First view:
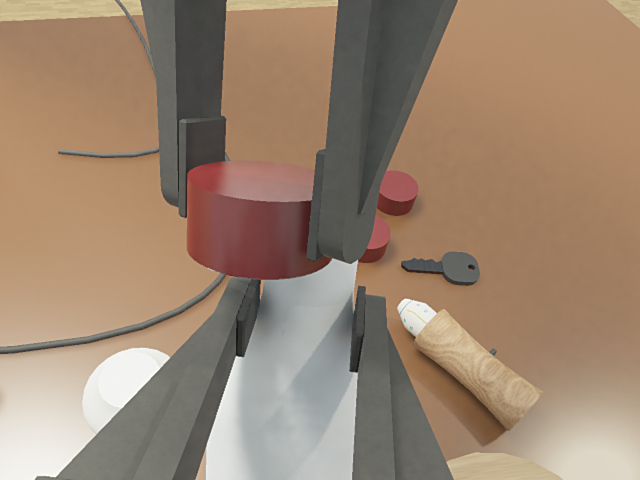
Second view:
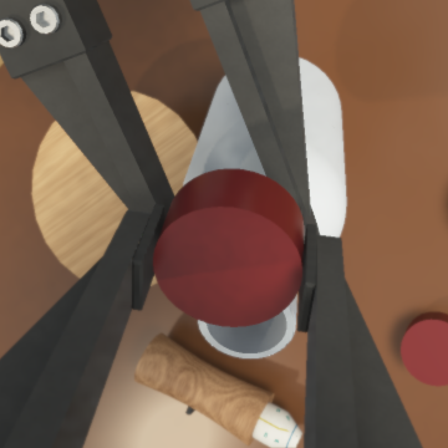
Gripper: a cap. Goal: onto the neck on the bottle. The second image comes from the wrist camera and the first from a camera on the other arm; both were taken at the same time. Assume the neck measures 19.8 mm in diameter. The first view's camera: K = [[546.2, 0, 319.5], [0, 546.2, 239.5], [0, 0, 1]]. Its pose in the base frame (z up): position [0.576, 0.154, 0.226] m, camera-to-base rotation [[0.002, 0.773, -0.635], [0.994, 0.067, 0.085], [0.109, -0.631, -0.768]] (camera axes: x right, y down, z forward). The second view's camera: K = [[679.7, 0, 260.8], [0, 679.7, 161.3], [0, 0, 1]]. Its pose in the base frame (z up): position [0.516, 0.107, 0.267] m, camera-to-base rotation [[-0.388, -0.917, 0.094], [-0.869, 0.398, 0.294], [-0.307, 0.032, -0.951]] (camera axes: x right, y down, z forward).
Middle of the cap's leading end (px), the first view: (260, 249)
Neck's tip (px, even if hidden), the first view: (315, 221)
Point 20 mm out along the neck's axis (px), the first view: (325, 126)
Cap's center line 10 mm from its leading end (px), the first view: (264, 193)
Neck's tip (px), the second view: (246, 323)
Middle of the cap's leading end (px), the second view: (235, 227)
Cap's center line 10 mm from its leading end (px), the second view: (229, 261)
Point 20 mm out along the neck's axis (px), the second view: (234, 402)
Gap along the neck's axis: 1.8 mm
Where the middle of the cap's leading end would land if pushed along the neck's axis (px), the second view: (236, 221)
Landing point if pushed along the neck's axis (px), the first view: (260, 259)

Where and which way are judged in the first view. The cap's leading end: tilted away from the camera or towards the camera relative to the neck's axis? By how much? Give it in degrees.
0°

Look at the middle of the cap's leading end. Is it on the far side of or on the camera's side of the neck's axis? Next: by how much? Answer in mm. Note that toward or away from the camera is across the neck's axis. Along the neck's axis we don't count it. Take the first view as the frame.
22.3 mm to the camera's side

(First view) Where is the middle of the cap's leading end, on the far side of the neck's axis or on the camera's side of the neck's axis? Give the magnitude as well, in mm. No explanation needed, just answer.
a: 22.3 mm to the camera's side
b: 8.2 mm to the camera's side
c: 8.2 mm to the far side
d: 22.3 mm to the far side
a

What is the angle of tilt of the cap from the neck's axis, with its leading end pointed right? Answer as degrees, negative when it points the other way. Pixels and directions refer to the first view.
0
